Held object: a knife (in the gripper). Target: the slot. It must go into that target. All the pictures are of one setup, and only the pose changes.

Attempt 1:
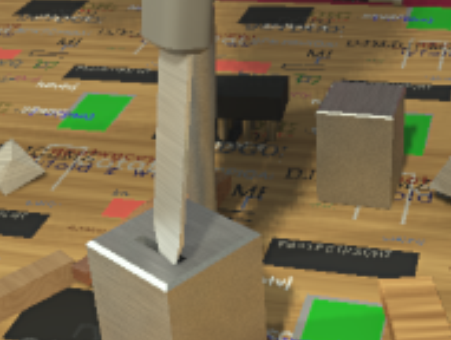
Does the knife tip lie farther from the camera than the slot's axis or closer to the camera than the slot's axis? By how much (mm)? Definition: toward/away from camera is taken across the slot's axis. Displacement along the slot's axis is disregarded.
6.7 mm closer
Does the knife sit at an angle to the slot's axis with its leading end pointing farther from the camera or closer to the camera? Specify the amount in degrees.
7° closer

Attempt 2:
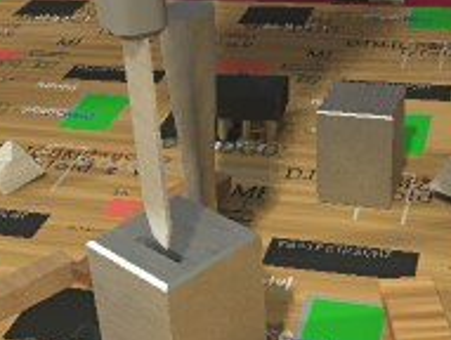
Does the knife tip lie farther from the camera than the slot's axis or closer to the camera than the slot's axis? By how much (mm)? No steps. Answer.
7.9 mm closer
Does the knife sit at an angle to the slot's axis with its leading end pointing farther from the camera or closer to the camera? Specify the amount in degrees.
4° closer

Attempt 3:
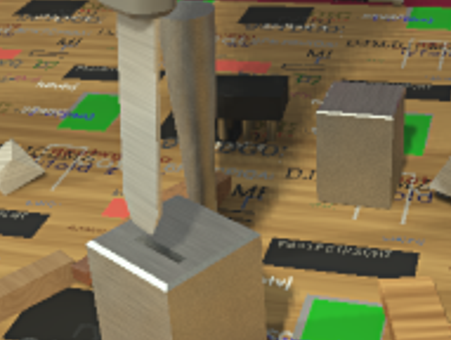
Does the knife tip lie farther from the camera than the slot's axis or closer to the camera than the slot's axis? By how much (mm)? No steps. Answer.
8.2 mm closer
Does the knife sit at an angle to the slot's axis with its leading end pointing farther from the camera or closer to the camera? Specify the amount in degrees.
4° closer

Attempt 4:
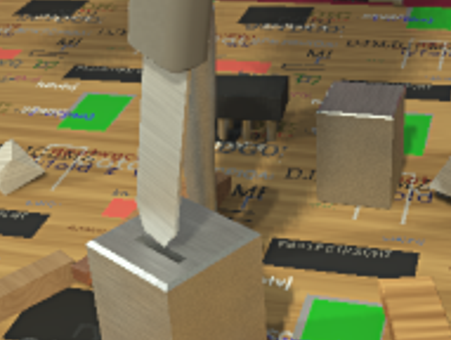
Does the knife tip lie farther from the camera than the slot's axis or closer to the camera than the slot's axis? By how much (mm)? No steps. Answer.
2.0 mm farther
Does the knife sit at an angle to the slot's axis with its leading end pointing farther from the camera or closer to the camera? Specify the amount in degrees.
9° farther

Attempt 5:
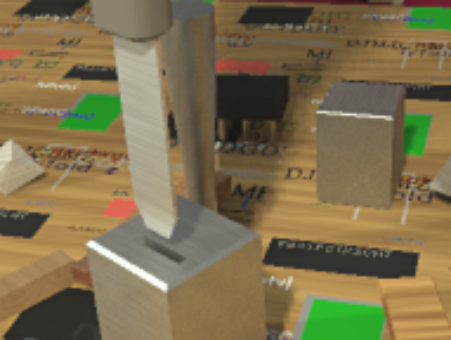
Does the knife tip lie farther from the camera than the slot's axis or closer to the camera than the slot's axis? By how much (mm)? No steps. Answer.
0.0 mm
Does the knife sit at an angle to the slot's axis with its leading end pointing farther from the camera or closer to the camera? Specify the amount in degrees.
0°

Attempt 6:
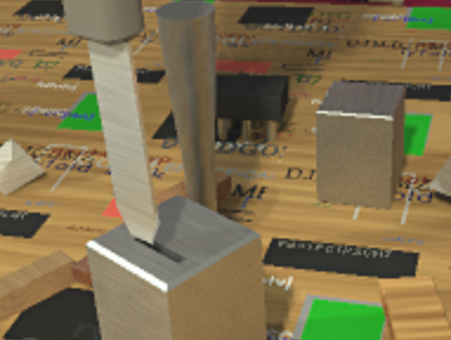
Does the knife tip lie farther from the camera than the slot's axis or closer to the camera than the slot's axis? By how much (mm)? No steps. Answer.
0.2 mm closer
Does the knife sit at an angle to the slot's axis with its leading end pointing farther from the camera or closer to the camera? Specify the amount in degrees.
3° closer
